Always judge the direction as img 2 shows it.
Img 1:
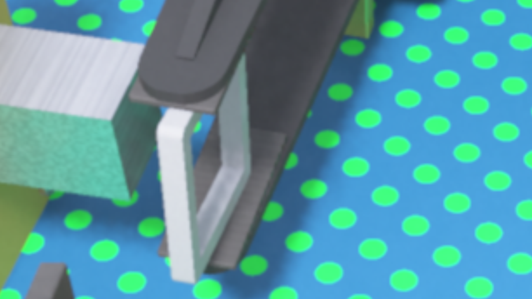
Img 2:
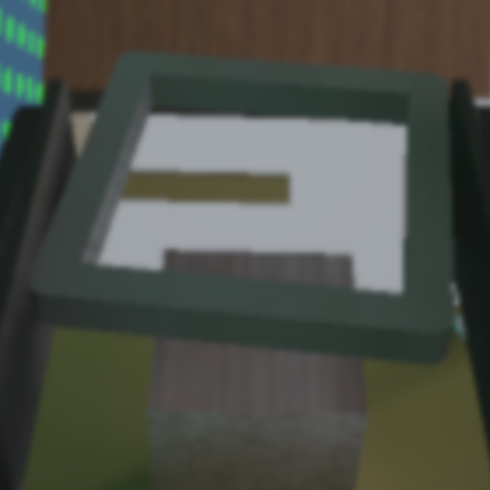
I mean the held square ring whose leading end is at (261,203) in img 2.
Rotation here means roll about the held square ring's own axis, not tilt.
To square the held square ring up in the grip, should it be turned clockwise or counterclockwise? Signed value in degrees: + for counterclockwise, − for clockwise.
+7
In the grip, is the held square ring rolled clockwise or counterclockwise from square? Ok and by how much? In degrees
clockwise, 7°
